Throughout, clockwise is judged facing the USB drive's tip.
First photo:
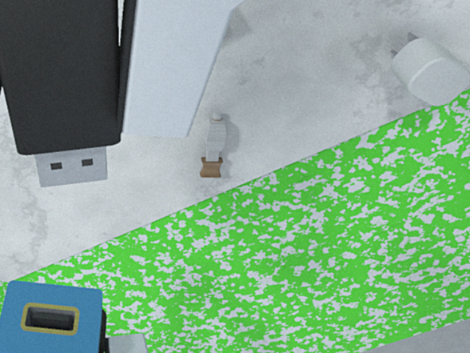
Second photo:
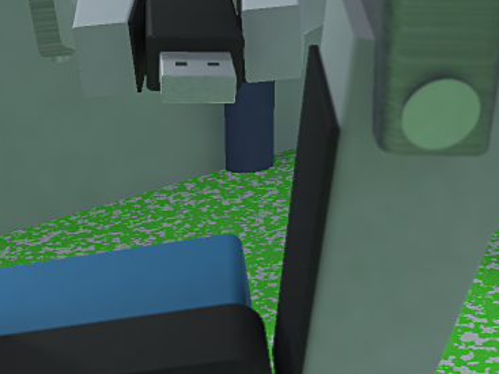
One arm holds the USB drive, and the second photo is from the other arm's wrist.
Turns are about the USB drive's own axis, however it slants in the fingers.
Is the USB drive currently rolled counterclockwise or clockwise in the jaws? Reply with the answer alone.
Clockwise

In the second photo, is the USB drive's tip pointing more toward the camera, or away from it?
Toward
